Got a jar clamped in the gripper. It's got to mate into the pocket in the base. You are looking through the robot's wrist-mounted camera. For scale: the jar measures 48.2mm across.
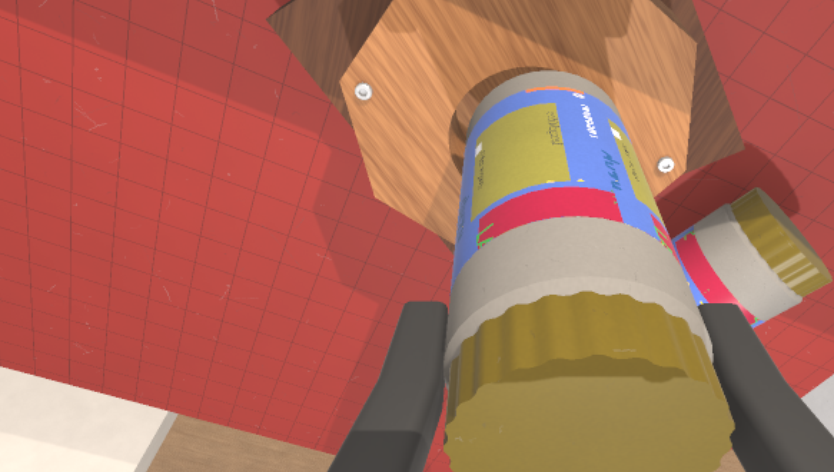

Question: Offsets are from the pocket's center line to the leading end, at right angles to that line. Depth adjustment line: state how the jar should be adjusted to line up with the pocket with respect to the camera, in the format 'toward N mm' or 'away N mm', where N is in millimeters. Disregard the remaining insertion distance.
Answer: away 4 mm

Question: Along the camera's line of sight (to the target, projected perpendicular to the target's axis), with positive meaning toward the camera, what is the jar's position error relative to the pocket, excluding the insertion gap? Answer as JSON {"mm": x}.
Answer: {"mm": 4}

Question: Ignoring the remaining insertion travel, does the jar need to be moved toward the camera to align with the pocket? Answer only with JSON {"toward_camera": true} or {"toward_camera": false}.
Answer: {"toward_camera": false}

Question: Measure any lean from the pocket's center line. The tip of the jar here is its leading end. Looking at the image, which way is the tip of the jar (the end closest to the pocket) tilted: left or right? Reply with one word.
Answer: left

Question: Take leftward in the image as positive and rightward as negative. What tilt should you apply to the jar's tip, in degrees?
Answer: -1.5°

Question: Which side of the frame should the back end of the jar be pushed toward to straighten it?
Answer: Left

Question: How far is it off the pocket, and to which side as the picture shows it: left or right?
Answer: 5 mm to the right

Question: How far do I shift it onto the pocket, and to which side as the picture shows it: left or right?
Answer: 5 mm to the left

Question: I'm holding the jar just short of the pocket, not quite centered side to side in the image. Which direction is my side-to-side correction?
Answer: Leftward.
